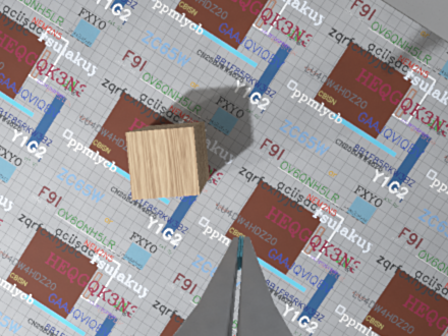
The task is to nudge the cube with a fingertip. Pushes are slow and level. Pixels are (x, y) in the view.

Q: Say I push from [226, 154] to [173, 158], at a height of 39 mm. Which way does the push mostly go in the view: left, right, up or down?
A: left

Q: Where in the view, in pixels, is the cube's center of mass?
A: [171, 157]

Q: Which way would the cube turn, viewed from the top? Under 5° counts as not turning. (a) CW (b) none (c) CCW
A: b
